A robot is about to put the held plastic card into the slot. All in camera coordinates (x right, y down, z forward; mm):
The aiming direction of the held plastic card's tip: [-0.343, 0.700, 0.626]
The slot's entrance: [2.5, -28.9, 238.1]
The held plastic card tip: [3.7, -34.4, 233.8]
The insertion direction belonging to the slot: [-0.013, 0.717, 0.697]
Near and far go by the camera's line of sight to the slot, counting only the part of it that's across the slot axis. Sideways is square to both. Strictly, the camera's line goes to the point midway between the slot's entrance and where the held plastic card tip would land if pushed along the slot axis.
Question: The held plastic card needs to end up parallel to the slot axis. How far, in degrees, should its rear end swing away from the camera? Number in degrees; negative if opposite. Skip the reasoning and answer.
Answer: -2.8
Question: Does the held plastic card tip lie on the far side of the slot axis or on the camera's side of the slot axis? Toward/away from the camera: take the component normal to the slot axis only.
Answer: Far side
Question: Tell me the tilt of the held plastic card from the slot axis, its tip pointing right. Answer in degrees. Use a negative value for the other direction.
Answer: -19.3
